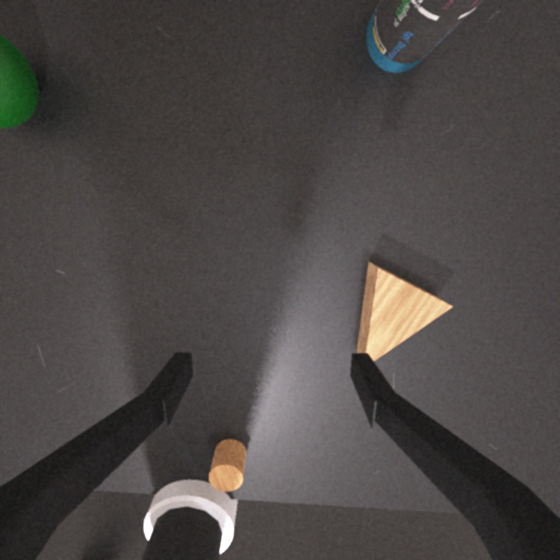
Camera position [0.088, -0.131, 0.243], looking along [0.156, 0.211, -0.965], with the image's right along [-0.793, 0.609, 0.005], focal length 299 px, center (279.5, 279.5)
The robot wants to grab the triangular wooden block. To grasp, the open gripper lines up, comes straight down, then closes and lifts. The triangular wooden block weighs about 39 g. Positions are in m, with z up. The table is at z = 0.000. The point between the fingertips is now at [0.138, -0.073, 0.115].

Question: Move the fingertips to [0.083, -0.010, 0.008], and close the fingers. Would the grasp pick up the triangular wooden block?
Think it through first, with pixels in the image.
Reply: Open fingertips: [326, 312] and [416, 313]
Their height above the table: 0.008 m
Way in: a finger hits the triangular wooden block at [425, 325].
Answer: No.

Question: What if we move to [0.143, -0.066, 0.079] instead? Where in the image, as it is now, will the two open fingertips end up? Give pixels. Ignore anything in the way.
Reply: [210, 344] and [336, 344]

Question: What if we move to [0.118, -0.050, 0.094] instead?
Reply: [257, 352] and [394, 352]

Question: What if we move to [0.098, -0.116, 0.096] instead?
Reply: [205, 236] and [360, 237]

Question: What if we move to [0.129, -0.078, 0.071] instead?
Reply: [217, 312] and [341, 312]
